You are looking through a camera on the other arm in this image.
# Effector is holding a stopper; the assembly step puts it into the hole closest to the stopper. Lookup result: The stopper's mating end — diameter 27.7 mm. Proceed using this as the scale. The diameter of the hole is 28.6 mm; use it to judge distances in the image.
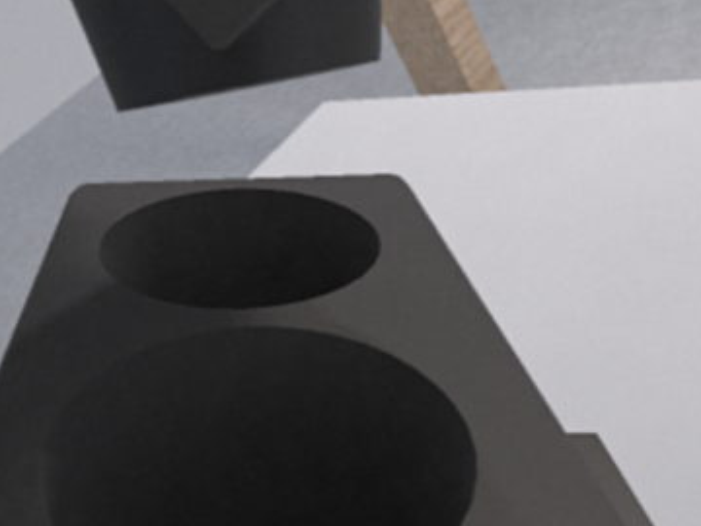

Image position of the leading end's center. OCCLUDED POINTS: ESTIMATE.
(249, 86)
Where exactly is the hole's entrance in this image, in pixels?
(240, 239)
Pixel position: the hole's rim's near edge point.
(240, 309)
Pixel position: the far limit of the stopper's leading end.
(253, 87)
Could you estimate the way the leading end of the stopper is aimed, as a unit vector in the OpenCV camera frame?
[0.19, 0.98, 0.09]
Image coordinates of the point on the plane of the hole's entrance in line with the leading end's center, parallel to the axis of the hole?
(252, 286)
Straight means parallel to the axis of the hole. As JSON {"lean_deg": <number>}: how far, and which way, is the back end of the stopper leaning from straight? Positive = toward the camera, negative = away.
{"lean_deg": -15}
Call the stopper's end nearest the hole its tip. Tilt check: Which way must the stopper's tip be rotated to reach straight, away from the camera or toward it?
The tip must be rotated 15° away from the camera.
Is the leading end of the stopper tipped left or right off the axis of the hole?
Right
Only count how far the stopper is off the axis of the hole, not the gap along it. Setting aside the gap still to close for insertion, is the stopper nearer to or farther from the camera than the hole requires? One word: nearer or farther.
nearer
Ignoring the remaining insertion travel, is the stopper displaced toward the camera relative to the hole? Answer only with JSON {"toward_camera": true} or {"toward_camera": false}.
{"toward_camera": true}
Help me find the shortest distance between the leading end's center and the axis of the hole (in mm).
10.3
